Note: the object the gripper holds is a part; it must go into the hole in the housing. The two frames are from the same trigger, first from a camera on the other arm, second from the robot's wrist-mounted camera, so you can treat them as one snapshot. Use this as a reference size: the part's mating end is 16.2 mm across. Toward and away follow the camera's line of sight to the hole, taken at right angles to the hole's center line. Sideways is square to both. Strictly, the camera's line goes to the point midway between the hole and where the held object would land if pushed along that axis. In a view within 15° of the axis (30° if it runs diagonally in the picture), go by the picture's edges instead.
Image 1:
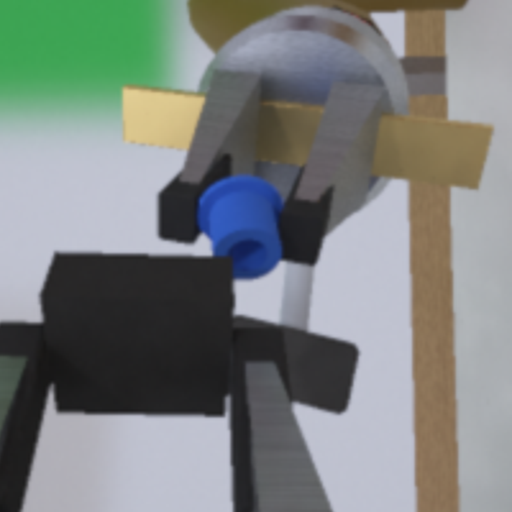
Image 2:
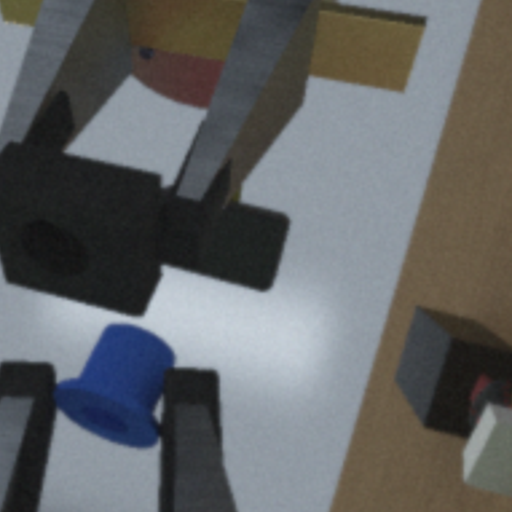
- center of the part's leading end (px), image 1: (247, 255)
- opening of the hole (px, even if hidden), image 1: (135, 309)
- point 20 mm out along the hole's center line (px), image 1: (142, 256)
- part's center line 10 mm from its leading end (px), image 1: (243, 228)
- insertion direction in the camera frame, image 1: [0.01, 0.55, -0.83]
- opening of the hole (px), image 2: (50, 254)
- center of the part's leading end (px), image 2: (139, 346)
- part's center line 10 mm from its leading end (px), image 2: (119, 388)
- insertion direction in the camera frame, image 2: [0.31, -0.69, 0.66]
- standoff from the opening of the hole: 12.4 mm
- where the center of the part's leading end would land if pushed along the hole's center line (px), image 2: (159, 301)
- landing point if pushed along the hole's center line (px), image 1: (250, 289)
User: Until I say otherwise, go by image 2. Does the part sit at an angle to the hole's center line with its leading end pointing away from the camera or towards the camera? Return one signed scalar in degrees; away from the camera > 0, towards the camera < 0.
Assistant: -7
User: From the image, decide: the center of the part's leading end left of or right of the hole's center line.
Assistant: right
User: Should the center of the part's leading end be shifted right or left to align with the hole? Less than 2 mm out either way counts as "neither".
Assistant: left
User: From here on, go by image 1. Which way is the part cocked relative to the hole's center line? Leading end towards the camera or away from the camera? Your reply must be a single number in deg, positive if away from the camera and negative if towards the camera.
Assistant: +6
